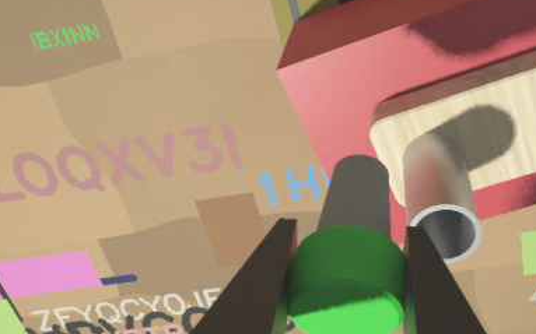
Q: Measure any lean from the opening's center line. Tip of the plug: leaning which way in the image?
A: Right

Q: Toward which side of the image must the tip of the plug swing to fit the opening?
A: Left

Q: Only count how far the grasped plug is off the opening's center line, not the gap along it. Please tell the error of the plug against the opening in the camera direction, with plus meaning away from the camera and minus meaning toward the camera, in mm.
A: -29.6 mm

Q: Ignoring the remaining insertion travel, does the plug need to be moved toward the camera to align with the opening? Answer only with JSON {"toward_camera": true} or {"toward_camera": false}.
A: {"toward_camera": false}

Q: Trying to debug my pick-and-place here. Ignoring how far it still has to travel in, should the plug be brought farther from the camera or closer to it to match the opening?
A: Farther

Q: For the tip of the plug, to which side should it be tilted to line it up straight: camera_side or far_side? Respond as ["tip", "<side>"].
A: ["tip", "far_side"]

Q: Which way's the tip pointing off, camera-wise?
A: Toward the camera.

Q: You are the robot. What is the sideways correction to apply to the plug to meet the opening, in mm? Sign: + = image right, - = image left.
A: +22.3 mm

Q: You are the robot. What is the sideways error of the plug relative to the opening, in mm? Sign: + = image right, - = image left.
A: -22.3 mm

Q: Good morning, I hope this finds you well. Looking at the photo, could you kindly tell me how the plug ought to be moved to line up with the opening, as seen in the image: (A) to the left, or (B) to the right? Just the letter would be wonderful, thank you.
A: B
